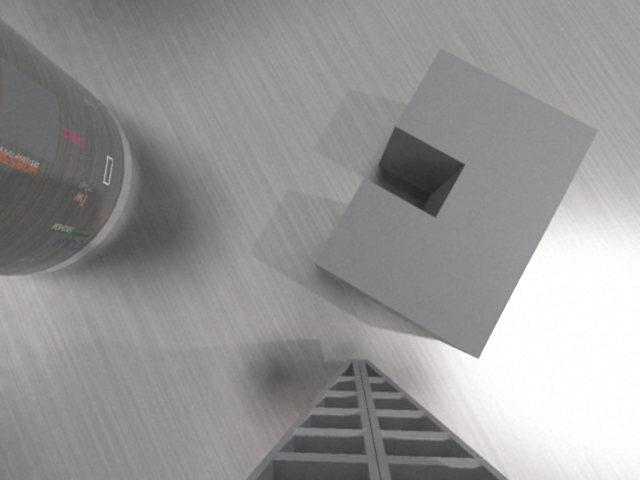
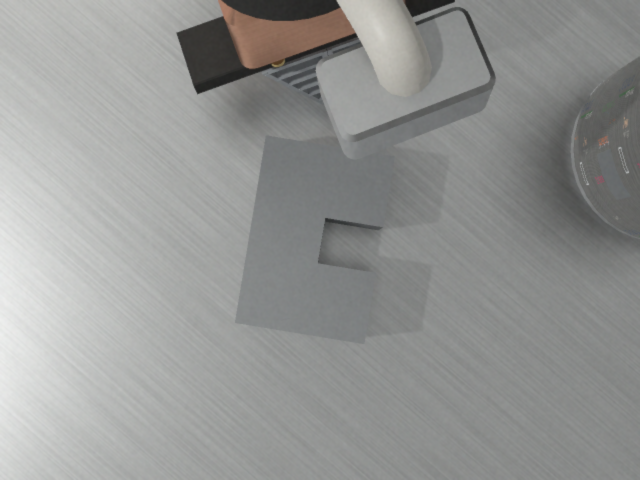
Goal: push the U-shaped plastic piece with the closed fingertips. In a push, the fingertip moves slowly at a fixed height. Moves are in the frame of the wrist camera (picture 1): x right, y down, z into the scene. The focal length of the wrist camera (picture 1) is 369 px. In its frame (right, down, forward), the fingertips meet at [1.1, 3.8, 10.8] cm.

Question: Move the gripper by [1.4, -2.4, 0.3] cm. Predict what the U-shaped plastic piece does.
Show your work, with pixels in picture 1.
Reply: The push goes from [357, 368] to [403, 286].
In picture 1, it goes mostly up.
The center of mass is at [444, 211].
The push's line passes through the center of mass.
Pushing up, through the center of mass, slides it with almost no turn.
Answer: It slides along with almost no turn.

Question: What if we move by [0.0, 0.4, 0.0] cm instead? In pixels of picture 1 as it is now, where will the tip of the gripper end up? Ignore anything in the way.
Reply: [357, 380]
